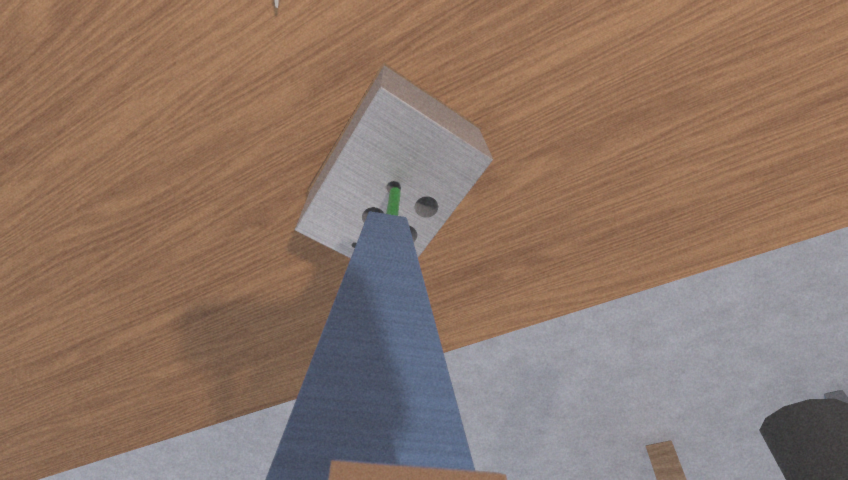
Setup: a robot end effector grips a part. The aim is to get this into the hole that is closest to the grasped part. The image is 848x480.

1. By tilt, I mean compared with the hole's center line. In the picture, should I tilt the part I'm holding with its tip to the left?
Yes
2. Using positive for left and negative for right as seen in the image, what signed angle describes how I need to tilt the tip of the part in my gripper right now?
3°
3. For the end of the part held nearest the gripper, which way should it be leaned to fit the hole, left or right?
right
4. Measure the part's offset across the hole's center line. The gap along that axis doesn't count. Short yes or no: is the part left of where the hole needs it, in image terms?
No
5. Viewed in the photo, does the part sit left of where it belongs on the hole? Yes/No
No
